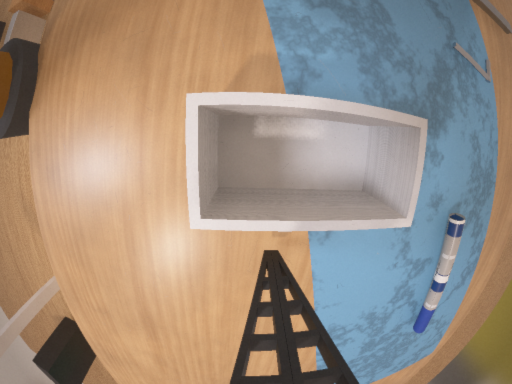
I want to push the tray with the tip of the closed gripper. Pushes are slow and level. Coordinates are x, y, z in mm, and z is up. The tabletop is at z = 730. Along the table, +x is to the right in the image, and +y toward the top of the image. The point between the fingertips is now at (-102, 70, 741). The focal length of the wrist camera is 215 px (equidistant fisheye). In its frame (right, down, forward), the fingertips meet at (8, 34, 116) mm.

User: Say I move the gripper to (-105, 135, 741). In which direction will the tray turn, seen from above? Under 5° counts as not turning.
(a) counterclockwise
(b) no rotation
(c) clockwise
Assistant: c

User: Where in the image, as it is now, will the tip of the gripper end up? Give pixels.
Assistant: (266, 131)

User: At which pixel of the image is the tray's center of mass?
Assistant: (305, 157)

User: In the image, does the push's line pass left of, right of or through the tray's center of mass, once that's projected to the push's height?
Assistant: Left of it
